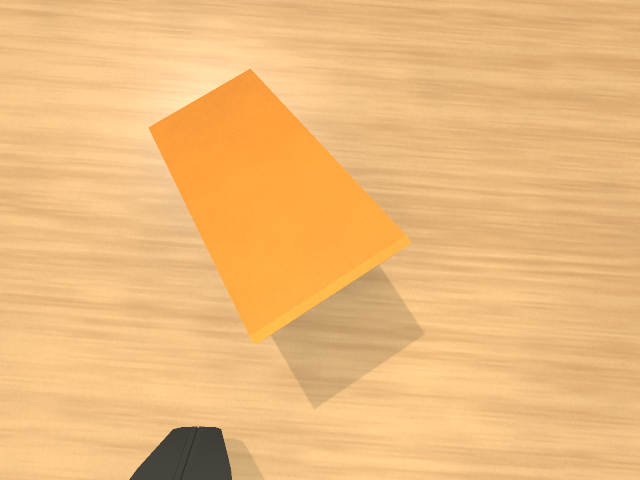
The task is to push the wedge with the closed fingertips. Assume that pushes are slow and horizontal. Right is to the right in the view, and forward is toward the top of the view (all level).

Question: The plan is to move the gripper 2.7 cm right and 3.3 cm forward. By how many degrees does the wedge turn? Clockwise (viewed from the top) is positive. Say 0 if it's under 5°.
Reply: -10
